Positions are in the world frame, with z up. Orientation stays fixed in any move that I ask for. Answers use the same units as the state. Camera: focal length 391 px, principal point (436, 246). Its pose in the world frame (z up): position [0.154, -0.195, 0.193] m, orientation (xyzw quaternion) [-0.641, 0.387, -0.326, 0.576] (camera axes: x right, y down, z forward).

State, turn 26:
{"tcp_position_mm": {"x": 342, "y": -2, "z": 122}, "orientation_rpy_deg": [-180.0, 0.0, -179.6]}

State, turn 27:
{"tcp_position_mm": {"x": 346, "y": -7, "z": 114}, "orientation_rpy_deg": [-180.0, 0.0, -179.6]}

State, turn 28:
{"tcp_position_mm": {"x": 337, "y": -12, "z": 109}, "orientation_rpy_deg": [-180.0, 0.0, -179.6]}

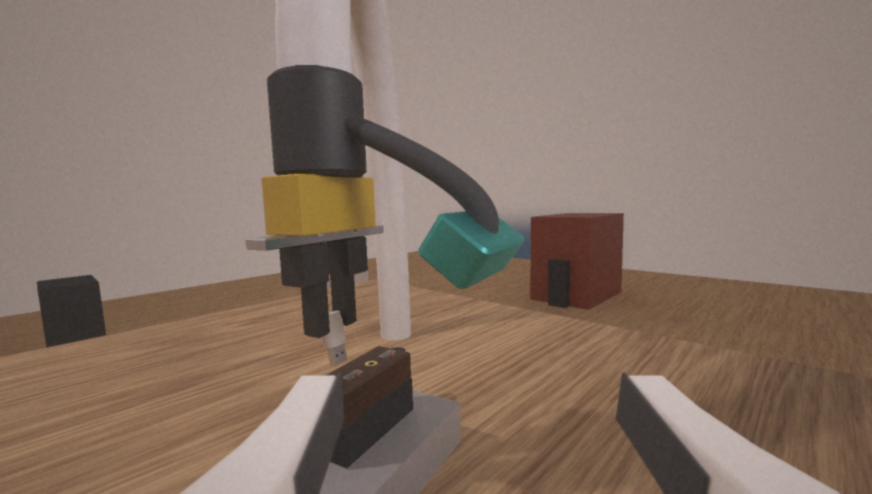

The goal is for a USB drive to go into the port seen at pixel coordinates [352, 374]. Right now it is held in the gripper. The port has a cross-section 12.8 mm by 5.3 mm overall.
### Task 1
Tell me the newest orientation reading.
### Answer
[-180.0, 0.0, -179.6]
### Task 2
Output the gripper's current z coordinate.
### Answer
109
